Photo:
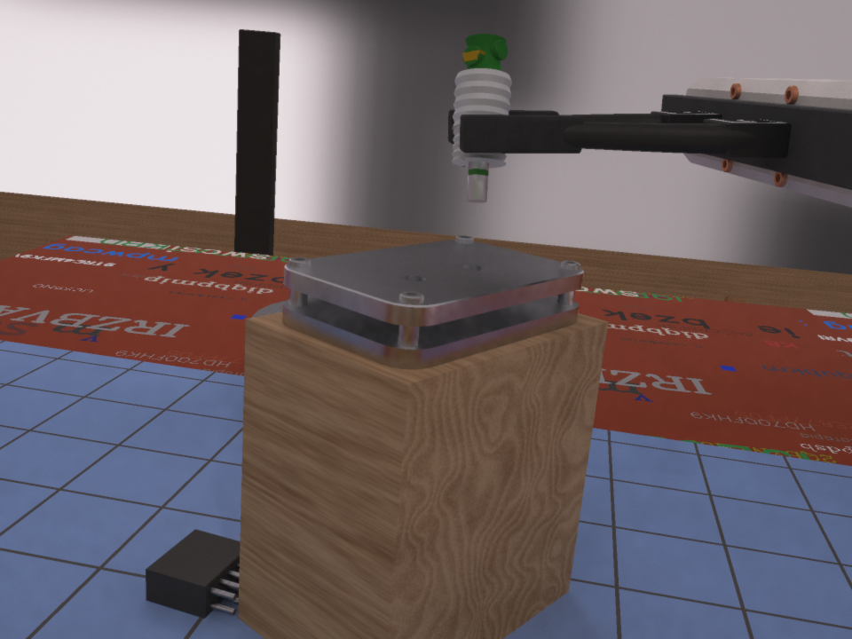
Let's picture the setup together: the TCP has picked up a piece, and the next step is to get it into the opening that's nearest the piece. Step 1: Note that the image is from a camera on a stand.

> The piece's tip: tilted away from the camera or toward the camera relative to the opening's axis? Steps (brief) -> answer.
If it were straight, the piece would be seen about 82° from end-on
It's seen about 98° from end-on
Its back end leans 98 - 82 = 16° away from the camera, so its tip points toward the camera
So: toward
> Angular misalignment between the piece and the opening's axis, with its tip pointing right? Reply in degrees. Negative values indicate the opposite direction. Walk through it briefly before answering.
Tip at [476, 201]
30 mm back along its center line: [482, 96]
If it were straight, that would be at [487, 92]
The difference has a component of 4.5 px left
At about 3.57 px/mm, that's 4.5 / 3.57 = 1.3 mm
Its back end leans asin(1.3 / 30) = 2° that way, so its tip points right
So: 2
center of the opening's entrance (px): [474, 267]
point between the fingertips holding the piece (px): [455, 129]
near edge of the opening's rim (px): [474, 270]
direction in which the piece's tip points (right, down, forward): [-0.06, 1.00, -0.02]
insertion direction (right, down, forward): [-0.08, 0.96, 0.27]
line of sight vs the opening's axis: 78°
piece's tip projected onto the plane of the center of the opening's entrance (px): [470, 267]
